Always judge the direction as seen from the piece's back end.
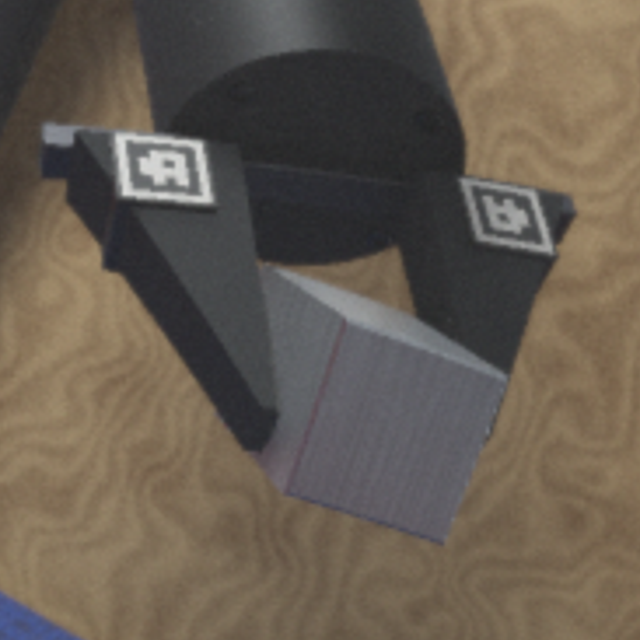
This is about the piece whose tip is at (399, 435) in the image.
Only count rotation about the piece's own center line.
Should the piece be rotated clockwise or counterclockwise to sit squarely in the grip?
Clockwise
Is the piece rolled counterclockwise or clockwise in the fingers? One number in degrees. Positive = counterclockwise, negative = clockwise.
12
